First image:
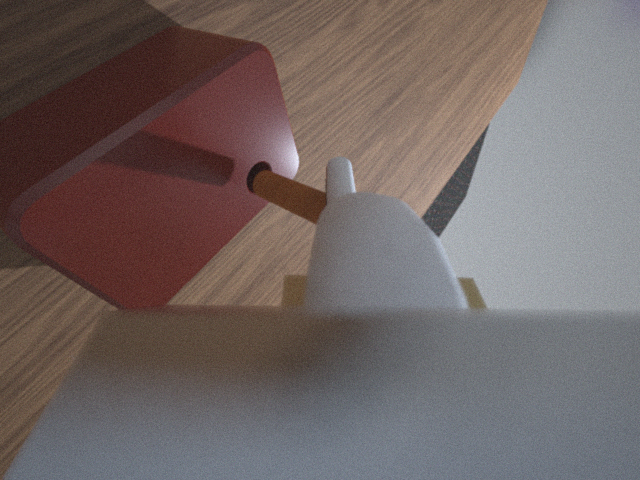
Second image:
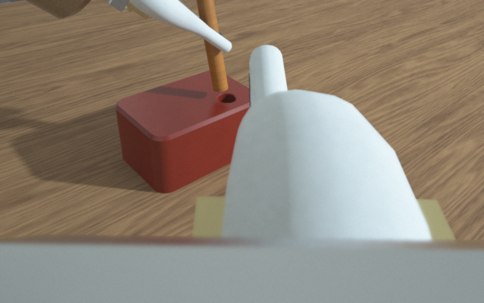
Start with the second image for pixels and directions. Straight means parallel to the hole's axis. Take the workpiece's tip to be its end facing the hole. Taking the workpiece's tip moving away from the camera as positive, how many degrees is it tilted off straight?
-5°
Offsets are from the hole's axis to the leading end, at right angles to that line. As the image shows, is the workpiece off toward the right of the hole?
No
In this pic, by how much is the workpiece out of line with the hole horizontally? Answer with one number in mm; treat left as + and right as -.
+4 mm
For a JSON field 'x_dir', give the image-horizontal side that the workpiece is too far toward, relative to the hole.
left
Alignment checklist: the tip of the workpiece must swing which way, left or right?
left
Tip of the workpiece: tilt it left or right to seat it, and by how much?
Left by 11°
